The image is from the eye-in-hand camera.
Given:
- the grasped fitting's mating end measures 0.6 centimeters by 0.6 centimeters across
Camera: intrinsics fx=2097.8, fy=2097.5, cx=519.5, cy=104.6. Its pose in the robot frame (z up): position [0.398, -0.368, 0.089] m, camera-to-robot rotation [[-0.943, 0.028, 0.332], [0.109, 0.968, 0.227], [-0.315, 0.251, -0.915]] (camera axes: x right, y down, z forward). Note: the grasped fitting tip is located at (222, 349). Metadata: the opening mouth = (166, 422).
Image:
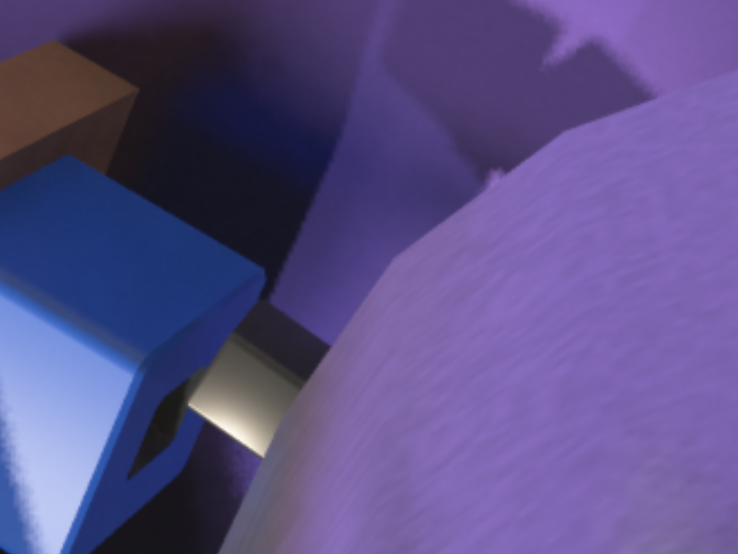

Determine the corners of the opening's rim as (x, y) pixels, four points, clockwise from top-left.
(159, 401), (208, 361), (173, 442), (123, 484)
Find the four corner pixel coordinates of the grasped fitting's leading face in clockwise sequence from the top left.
(263, 293), (213, 365), (180, 406), (231, 332)
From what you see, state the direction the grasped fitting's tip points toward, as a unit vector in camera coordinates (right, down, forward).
[-0.82, -0.58, -0.01]
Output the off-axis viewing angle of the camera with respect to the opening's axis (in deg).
76.6
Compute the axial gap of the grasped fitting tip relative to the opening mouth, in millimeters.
2.2
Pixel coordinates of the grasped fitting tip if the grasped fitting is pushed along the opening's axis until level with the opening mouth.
(191, 331)
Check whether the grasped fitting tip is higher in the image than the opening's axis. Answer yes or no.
Yes
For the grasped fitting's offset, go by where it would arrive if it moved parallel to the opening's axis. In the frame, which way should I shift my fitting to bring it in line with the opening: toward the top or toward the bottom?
bottom
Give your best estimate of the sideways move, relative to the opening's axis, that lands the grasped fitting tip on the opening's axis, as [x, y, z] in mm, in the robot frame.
[4.3, 7.0, -2.7]
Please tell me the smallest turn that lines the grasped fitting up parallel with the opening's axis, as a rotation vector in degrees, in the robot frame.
[4, 6, 10]
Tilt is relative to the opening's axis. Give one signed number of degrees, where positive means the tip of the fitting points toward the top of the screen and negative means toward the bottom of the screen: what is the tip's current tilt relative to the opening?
4.1
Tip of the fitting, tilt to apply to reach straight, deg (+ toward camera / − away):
-11.3°
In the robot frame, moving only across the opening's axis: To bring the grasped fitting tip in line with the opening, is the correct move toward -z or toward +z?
-z
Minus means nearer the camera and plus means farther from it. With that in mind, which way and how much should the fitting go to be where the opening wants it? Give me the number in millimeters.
+6.8 mm
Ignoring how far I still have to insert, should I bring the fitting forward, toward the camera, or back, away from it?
I should bring it back.
